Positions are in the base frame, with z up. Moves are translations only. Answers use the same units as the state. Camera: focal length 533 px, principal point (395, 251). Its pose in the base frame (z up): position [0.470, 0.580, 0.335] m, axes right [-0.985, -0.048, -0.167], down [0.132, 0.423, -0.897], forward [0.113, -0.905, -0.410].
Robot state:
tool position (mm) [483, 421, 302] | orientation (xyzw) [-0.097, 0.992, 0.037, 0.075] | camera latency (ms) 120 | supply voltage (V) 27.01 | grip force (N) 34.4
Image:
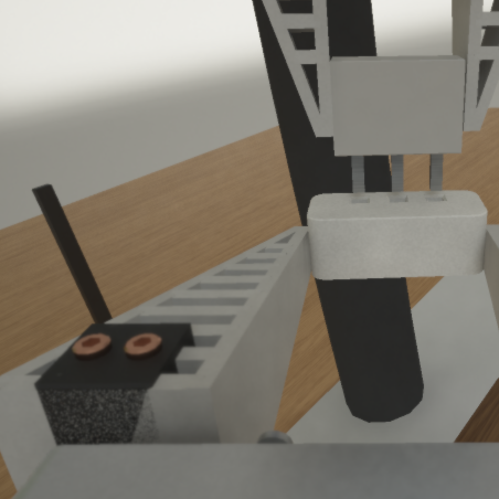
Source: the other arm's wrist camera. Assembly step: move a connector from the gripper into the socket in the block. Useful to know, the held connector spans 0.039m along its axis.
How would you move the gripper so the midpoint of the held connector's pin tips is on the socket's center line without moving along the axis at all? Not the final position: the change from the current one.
[0, 0, 0]
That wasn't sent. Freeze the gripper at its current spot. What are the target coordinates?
[483, 421, 302]
